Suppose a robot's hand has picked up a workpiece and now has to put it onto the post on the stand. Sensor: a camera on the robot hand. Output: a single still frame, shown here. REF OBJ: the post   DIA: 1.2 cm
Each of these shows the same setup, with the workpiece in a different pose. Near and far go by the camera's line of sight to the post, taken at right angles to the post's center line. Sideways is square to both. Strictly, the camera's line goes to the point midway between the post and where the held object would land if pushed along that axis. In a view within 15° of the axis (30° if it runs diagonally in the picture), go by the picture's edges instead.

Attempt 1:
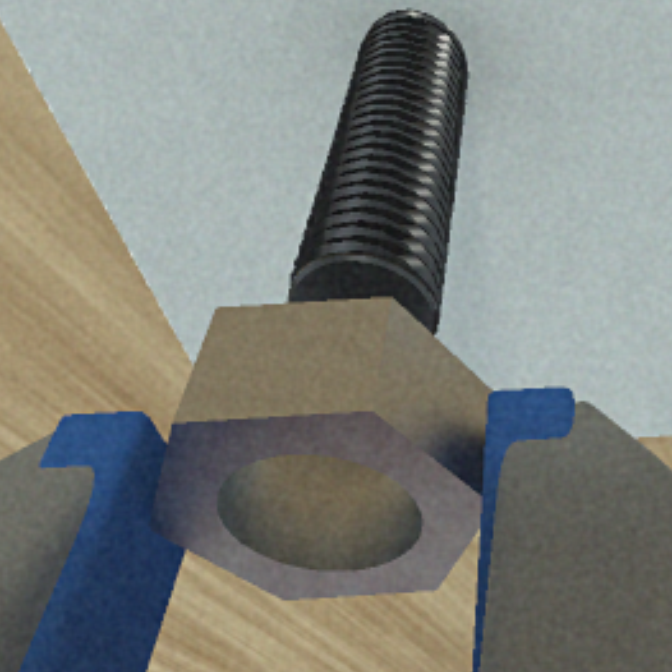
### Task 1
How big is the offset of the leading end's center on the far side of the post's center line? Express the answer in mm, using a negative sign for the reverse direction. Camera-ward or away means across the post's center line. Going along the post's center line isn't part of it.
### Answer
0.0
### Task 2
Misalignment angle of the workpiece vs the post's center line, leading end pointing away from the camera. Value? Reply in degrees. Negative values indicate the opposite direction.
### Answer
0
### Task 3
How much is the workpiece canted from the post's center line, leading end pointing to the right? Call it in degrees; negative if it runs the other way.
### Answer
0

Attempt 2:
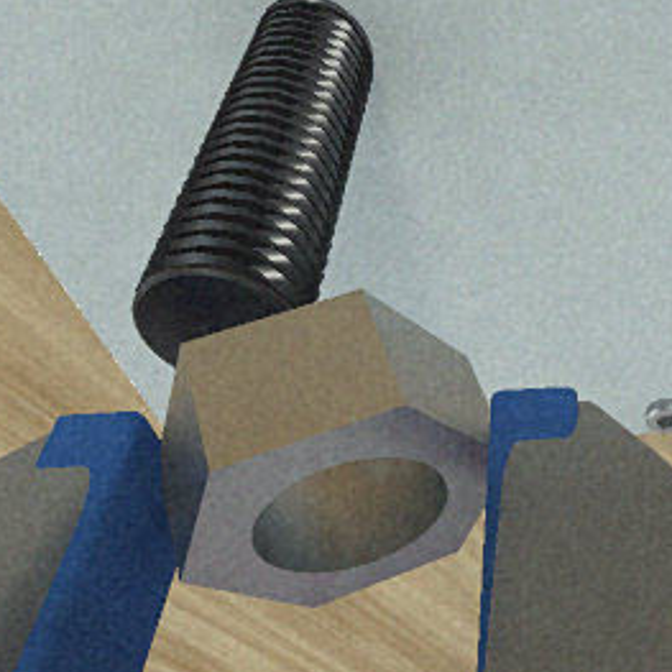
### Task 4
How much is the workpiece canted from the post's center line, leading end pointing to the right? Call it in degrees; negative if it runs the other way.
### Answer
-21

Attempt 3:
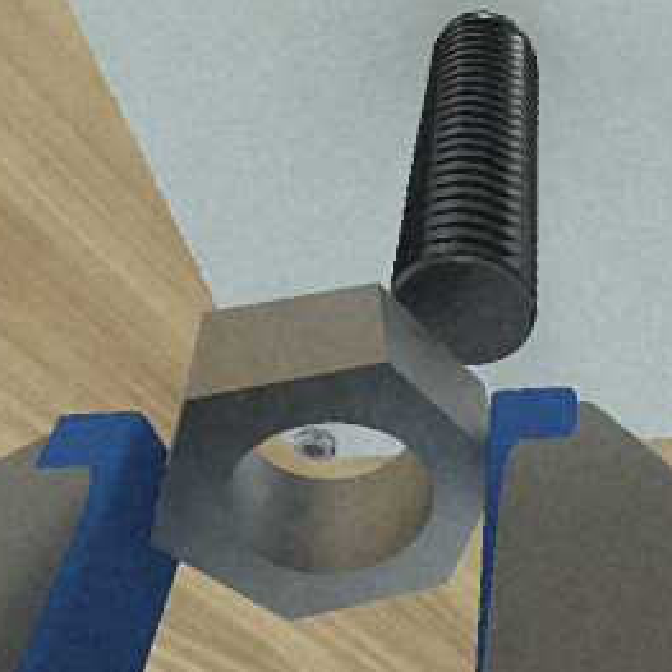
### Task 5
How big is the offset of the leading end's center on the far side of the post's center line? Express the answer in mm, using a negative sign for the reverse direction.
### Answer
2.9
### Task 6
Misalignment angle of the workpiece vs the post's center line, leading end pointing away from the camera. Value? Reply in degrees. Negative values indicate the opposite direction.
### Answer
13
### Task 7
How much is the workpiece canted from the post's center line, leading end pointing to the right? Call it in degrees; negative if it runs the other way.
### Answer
-8
